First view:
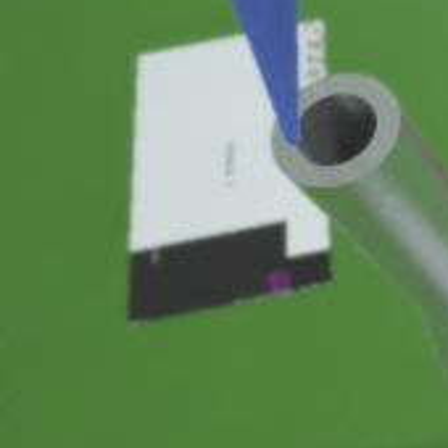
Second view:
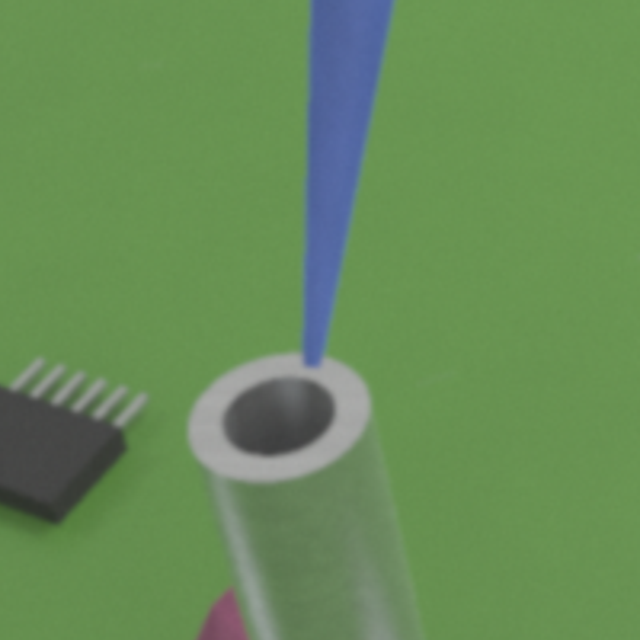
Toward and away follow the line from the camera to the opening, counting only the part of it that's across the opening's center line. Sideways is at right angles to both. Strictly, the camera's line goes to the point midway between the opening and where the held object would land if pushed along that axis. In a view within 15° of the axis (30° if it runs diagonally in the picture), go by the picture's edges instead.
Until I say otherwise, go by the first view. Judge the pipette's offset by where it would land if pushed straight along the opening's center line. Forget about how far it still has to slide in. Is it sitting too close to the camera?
Yes
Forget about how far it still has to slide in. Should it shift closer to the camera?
No
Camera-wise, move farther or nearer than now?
Farther
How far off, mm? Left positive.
4.6 mm
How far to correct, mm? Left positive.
-4.6 mm
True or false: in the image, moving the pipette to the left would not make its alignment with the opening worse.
False
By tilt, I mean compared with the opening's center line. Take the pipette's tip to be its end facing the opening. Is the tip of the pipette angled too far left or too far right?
Too far left
